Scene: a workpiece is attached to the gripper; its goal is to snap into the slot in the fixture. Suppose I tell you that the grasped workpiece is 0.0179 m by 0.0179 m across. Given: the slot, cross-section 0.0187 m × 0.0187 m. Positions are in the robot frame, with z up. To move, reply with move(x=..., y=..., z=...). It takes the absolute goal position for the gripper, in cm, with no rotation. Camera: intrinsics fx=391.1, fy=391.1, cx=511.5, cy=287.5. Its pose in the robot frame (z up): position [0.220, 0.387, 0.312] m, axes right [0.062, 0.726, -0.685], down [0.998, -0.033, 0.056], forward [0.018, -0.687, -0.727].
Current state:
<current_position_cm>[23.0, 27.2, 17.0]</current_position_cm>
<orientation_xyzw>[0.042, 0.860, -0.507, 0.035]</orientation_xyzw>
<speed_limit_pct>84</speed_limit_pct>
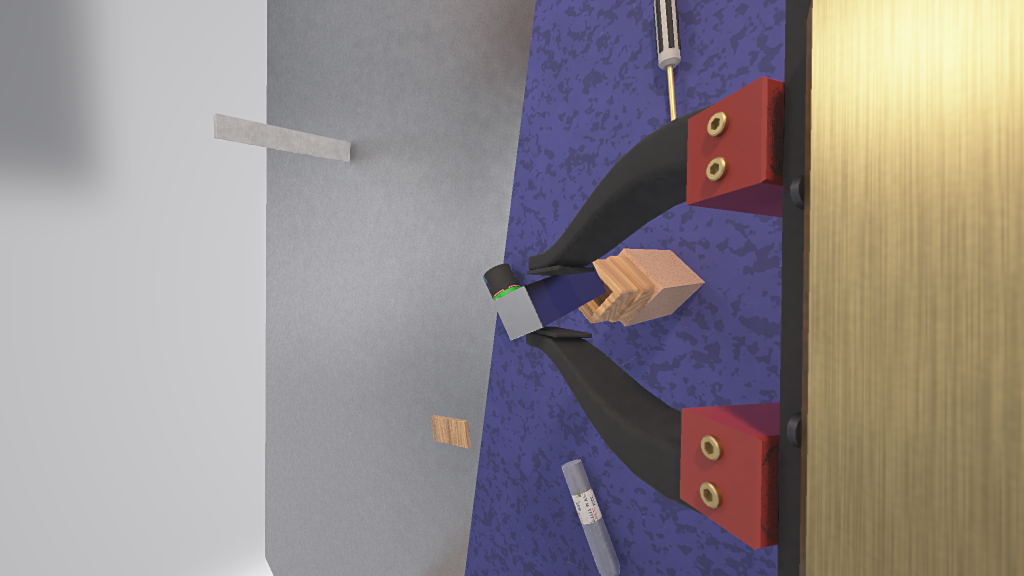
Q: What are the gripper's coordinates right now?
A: [23.0, 27.2, 17.0]
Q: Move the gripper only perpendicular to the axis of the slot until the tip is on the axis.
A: move(x=23.5, y=26.6, z=17.0)
